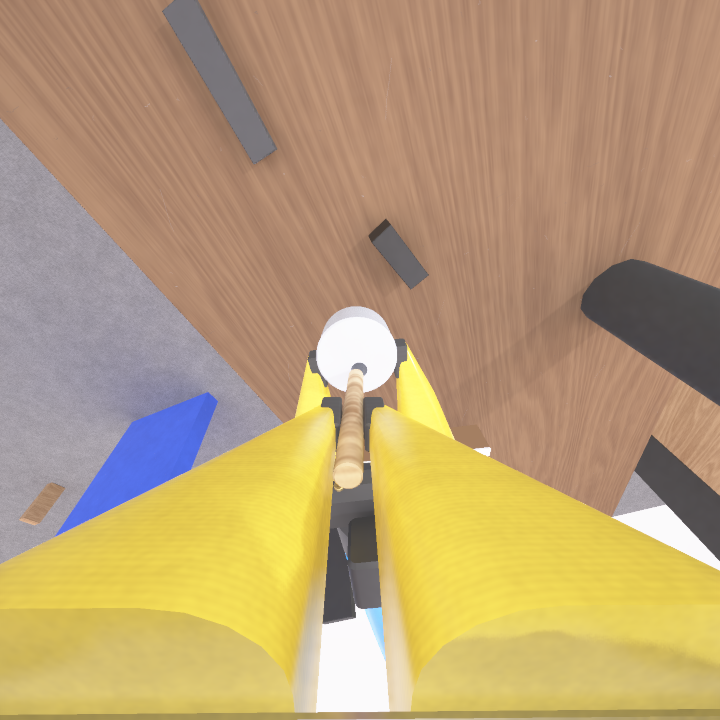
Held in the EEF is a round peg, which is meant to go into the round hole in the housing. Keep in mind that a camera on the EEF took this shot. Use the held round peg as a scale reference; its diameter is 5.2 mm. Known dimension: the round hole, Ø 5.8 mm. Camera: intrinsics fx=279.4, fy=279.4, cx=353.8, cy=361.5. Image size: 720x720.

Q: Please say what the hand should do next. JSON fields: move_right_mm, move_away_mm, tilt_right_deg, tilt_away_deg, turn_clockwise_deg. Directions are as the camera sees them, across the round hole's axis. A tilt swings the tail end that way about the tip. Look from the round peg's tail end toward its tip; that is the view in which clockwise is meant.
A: {"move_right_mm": 1.2, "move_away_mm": -1.9, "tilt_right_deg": 2, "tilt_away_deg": 5, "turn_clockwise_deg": 0}
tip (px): (356, 375)
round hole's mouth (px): (359, 370)
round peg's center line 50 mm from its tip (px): (348, 464)
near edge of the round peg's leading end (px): (355, 368)
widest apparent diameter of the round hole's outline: 17 px
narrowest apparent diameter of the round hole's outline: 15 px
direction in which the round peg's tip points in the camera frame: [0.03, -0.27, 0.96]
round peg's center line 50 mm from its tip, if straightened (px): (359, 486)
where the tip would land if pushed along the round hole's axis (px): (355, 375)
